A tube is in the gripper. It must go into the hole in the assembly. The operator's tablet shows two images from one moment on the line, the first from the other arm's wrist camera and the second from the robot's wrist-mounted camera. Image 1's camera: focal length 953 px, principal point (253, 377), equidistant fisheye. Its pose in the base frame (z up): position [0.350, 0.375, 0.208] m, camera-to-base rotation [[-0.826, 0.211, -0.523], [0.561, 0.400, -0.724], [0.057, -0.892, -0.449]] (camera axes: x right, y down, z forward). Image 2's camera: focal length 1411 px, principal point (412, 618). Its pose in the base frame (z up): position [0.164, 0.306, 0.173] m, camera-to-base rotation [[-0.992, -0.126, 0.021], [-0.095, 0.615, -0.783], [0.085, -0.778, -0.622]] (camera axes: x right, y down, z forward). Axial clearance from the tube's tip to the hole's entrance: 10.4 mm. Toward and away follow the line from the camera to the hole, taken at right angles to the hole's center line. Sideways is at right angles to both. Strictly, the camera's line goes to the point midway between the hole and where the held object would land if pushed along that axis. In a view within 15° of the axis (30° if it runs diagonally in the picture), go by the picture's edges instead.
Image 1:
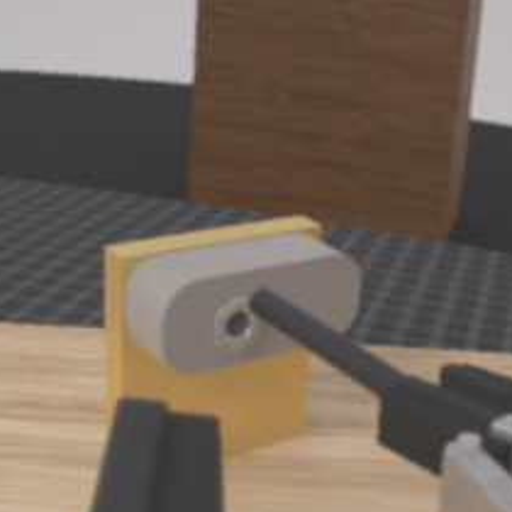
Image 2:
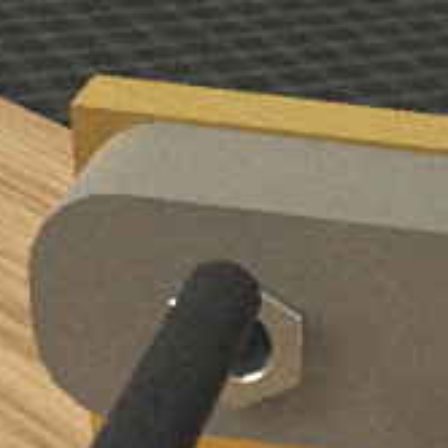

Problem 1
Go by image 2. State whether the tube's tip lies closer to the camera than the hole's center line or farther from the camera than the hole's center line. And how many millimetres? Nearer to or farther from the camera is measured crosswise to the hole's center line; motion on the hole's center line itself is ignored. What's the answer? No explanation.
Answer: closer, 11.2 mm

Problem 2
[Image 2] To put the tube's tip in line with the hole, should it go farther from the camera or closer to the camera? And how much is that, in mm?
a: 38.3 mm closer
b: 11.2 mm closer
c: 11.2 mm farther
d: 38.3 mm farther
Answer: c

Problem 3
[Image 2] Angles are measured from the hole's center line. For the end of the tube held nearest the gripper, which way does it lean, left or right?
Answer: left

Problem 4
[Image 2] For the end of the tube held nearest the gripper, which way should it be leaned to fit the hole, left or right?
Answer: right

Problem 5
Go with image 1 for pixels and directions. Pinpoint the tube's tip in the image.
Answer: (261, 301)

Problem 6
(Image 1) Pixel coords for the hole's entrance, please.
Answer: (238, 325)

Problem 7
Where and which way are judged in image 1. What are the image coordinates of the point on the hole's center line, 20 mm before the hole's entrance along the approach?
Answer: (275, 349)

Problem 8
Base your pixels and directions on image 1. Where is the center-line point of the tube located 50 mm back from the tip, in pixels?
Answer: (364, 368)

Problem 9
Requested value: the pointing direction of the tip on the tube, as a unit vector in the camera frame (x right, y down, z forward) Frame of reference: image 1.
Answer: [-0.54, -0.40, 0.74]

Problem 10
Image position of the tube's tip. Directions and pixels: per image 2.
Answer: (223, 296)

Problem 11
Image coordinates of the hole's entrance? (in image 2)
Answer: (235, 346)

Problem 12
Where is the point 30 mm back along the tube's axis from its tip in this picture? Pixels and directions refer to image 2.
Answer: (153, 428)

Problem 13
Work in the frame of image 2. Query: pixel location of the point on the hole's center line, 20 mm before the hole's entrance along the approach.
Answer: (201, 427)

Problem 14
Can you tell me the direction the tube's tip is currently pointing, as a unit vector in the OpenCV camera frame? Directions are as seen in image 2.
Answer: [0.12, -0.61, 0.78]

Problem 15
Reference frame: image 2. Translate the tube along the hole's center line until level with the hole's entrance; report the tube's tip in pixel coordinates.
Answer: (241, 258)

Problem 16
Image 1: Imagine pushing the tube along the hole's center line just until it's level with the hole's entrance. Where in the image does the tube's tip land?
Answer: (242, 290)

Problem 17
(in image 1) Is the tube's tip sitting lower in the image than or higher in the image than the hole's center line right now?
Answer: higher

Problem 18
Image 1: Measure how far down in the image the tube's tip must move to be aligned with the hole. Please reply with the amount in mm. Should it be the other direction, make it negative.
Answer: 9.9
